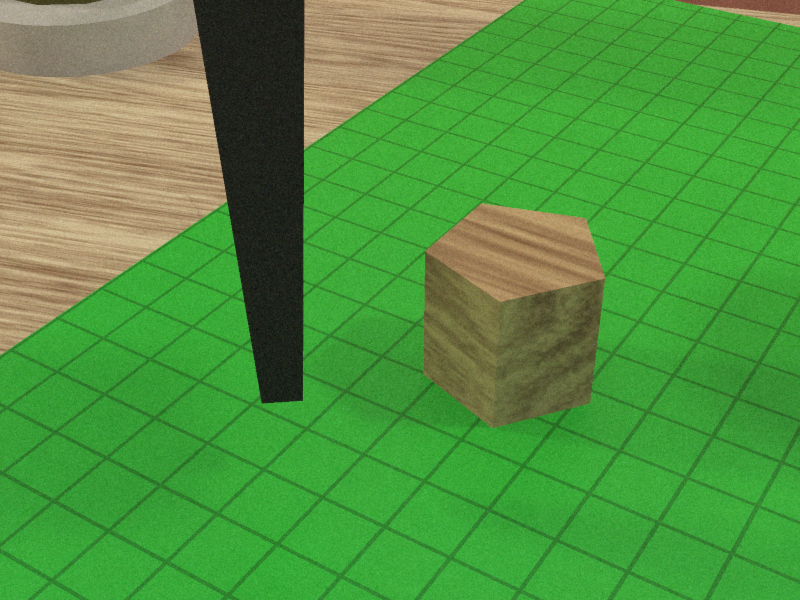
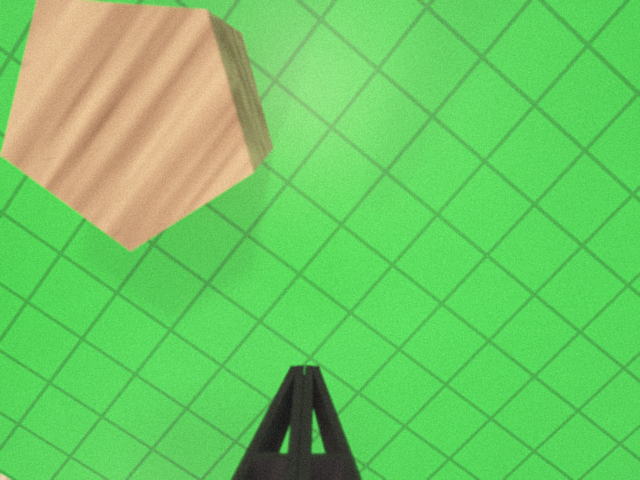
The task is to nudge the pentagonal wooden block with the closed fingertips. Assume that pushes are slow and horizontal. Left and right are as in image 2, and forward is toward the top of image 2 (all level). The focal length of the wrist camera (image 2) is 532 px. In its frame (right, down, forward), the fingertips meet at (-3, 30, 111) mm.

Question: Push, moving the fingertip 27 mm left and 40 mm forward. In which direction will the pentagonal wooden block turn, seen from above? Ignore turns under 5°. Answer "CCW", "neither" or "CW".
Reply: CW

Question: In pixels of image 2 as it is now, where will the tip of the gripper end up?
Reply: (162, 193)

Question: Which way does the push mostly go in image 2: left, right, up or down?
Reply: up

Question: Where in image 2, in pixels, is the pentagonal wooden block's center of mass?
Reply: (159, 116)

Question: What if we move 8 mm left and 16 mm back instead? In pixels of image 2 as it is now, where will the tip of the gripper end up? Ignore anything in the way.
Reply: (269, 450)
